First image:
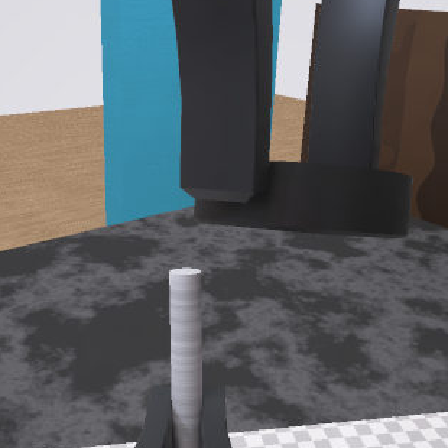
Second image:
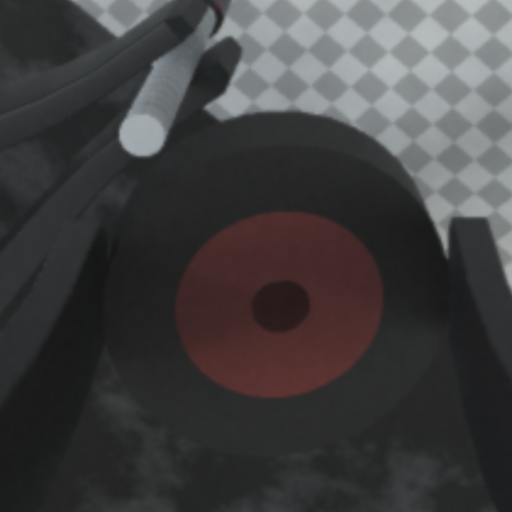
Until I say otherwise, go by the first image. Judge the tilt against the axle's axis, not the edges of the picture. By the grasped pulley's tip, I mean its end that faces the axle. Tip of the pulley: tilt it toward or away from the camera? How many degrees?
Away, 6°
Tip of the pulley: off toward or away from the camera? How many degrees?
Toward, 6°
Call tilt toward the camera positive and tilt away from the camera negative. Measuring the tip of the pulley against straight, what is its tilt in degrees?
+6°
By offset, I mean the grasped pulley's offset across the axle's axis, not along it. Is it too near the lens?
No
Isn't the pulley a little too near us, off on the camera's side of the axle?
No
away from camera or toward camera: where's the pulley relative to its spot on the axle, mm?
away from camera, 7.4 mm
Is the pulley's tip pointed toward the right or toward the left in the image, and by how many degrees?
Toward the left, 4°
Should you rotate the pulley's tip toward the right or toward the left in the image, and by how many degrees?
Toward the right, 4°
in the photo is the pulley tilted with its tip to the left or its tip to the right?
left
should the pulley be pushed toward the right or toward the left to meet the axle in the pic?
toward the left
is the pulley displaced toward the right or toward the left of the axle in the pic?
toward the right
